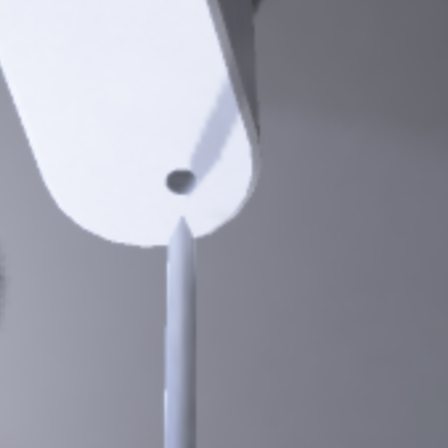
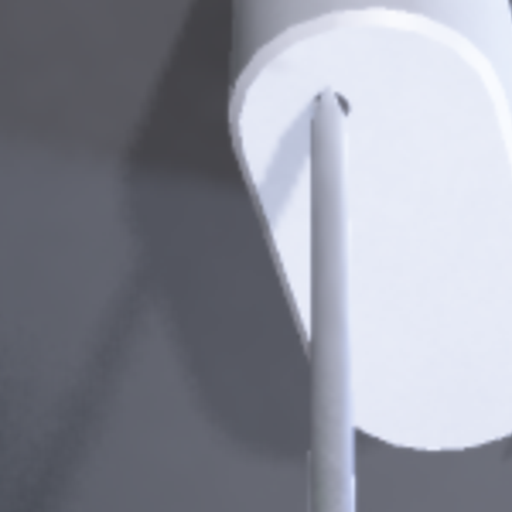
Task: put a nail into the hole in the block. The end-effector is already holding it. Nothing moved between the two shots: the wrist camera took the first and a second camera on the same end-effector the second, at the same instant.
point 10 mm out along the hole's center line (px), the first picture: [180, 266]
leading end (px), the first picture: [182, 217]
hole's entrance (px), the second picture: [329, 108]
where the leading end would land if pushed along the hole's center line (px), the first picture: [182, 207]
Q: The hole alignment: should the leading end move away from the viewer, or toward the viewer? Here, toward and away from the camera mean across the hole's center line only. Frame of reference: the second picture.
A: away
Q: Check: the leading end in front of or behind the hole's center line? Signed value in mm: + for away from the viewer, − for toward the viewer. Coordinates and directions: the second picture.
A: -2.7
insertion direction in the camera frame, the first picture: [0.00, -0.44, 0.90]
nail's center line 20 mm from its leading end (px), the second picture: [330, 327]
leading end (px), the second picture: [328, 87]
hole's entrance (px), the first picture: [181, 181]
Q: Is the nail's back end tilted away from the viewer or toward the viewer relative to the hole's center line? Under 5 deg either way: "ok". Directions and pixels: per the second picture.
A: ok
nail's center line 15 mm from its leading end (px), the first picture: [181, 348]
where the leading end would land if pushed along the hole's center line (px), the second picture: [328, 75]
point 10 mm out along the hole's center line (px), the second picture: [330, 217]
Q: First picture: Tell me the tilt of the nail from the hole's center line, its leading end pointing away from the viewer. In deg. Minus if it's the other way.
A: 1
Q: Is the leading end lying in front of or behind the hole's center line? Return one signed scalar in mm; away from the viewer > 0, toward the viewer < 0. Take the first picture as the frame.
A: 2.7
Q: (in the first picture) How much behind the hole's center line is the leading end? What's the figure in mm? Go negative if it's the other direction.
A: 2.7
